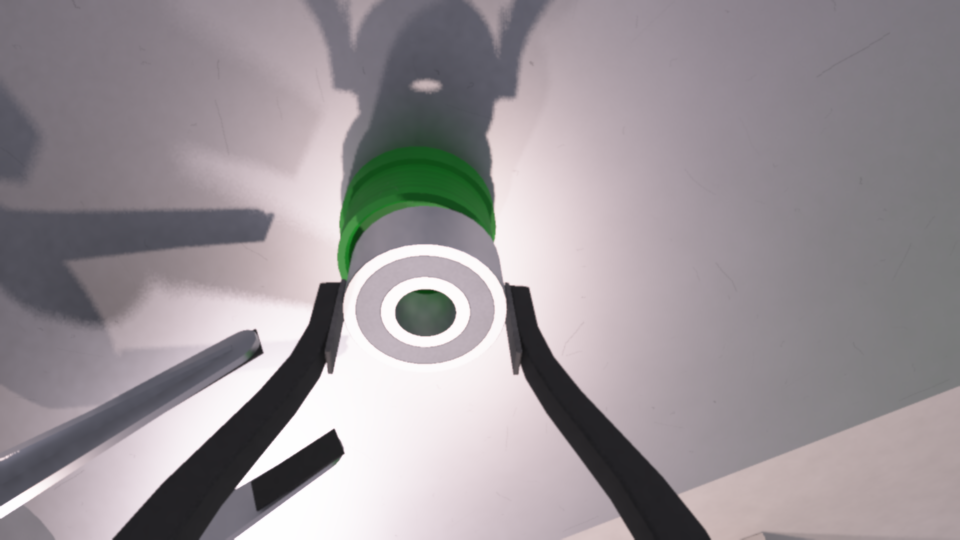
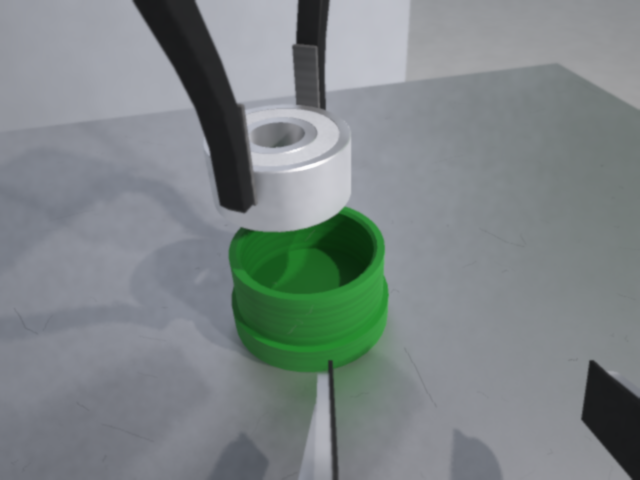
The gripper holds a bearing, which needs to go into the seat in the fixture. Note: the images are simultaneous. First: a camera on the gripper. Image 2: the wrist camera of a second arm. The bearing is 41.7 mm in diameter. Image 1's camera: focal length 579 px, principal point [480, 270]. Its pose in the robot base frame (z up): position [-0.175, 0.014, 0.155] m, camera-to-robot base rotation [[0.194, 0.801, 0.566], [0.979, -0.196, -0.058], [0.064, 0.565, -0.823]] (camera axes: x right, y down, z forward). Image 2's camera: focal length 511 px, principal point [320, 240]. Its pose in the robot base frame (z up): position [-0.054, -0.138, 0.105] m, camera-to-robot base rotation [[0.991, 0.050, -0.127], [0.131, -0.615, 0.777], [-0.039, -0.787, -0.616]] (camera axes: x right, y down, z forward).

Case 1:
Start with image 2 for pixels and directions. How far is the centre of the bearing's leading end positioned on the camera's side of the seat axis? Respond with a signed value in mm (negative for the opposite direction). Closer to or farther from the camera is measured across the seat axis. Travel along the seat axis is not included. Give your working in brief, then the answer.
Image 2: leading end at [282, 190], seat at [306, 244]
Image 1: leading end at [426, 271], seat at [417, 263]
Let g be the gap along the axis, d the offset away from image 2's camera, and s the offset to the right in image 2
s ≈ -6.0 mm
In image 2 it looks 17.0 mm out along the axis: 0.78 g + 0.62 d + 0.01 s = 17.0
In image 1 it looks 2.7 mm across the axis (right is positive): 0.87 d + 0.49 s = 2.7
Solving: g = 16.7 mm, d = 6.5 mm
Answer: -6.5
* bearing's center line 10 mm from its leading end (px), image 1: [426, 293]
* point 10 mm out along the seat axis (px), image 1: [416, 281]
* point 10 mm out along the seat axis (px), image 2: [304, 219]
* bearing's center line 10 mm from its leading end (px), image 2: [279, 161]
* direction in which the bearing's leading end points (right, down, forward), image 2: [0.04, 0.79, 0.62]
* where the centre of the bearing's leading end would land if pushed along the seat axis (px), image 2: [286, 234]
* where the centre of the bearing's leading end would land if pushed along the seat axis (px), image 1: [427, 240]
